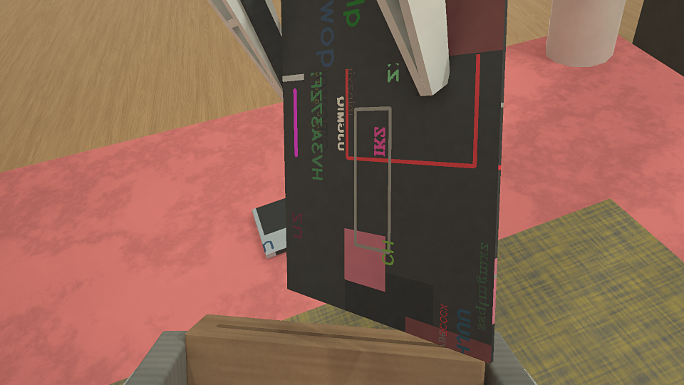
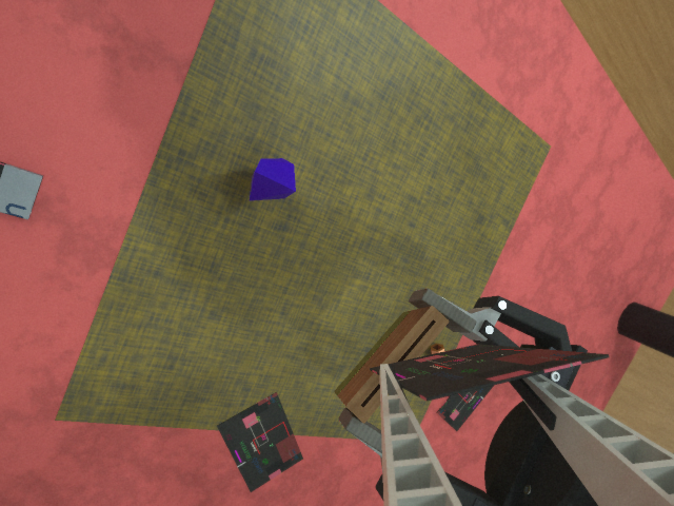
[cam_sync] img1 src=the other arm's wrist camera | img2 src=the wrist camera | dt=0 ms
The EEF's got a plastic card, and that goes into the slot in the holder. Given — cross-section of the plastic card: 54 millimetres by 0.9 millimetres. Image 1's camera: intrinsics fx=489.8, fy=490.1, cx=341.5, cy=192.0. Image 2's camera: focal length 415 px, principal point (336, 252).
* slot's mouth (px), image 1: (332, 335)
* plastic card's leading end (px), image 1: (371, 319)
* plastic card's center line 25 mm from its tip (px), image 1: (371, 200)
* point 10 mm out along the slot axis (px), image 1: (333, 293)
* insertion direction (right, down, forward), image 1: [-0.02, 0.99, 0.14]
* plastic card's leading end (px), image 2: (424, 356)
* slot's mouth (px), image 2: (399, 362)
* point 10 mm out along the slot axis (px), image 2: (404, 363)
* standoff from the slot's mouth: 7.0 mm
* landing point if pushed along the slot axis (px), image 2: (419, 356)
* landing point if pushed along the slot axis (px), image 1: (370, 351)

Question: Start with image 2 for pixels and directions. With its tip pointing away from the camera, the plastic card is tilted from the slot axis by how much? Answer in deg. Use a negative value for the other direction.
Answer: 1

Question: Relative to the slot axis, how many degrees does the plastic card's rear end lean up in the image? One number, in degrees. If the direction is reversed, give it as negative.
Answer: -1

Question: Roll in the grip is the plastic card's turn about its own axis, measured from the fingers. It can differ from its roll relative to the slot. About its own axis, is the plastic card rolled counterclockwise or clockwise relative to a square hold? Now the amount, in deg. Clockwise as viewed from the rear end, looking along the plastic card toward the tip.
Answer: 8 deg counterclockwise

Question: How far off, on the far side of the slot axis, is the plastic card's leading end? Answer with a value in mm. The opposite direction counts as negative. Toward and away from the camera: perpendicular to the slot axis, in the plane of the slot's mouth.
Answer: 9.8

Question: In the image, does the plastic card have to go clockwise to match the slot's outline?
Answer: No.

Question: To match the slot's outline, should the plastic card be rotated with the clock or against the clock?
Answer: against

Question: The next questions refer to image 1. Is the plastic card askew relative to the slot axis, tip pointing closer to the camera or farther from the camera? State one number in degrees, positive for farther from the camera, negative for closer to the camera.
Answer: 0

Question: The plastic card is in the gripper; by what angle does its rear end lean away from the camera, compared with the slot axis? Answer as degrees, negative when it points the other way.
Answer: 0
